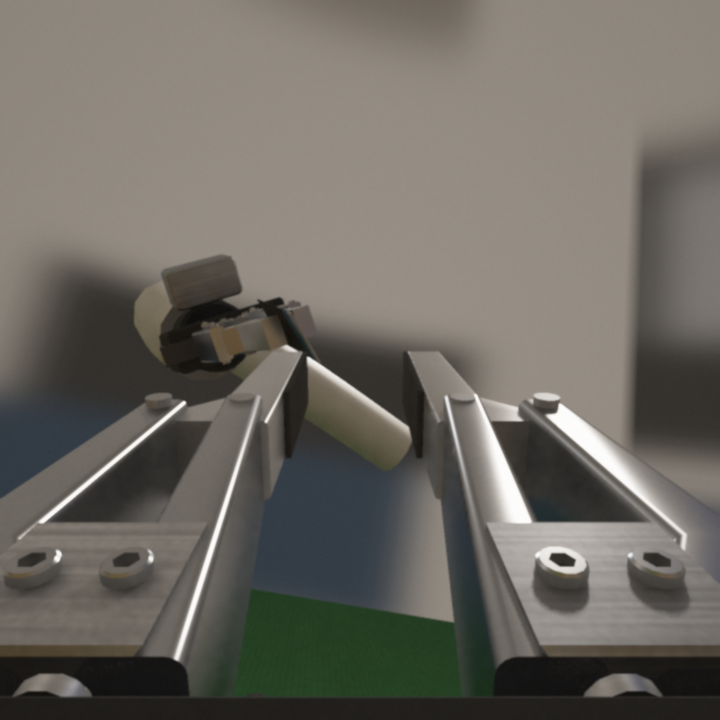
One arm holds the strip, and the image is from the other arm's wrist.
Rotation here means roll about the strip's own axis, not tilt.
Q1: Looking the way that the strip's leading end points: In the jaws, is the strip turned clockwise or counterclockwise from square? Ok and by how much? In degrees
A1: clockwise, 17 deg

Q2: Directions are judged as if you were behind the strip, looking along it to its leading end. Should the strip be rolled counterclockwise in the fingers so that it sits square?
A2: yes

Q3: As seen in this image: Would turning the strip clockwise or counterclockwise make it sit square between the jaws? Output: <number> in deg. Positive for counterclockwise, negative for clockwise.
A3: -17

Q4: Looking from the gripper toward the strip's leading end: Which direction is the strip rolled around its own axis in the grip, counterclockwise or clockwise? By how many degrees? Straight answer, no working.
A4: clockwise, 17 deg
